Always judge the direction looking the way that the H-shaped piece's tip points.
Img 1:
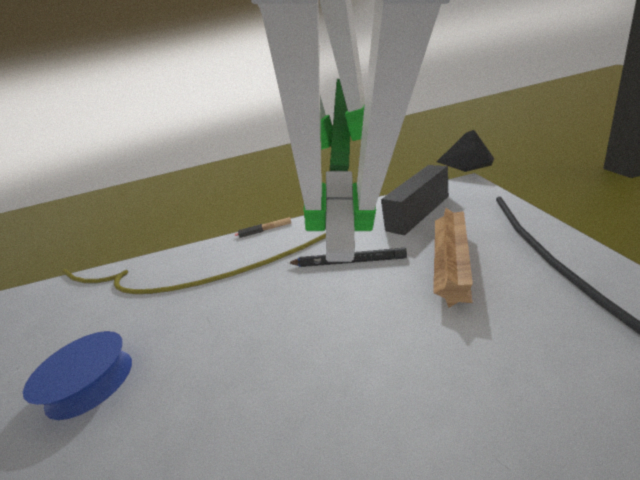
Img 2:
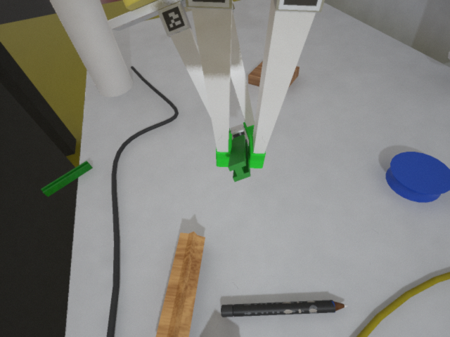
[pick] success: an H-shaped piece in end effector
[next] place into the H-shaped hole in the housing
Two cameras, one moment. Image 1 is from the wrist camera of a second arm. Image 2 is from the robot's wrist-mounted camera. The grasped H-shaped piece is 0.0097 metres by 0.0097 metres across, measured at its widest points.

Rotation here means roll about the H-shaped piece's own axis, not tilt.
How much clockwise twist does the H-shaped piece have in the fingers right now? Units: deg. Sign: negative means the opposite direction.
-24.9
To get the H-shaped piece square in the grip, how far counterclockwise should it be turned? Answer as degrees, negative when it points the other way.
-24.9
